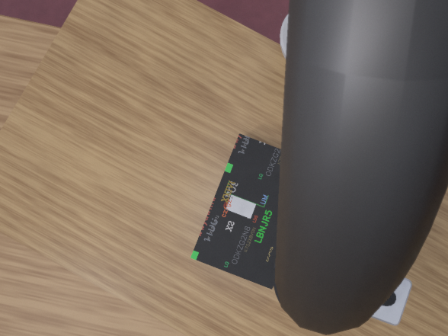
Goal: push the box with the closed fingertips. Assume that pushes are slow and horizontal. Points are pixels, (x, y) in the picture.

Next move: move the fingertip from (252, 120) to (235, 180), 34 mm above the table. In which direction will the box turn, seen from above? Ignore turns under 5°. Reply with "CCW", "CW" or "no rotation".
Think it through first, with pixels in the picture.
In the picture, it goes mostly down.
The center of mass is at (256, 210).
The push's line passes left of the center of mass.
Pushing down, left of the center of mass, turns it counterclockwise.
Answer: CCW
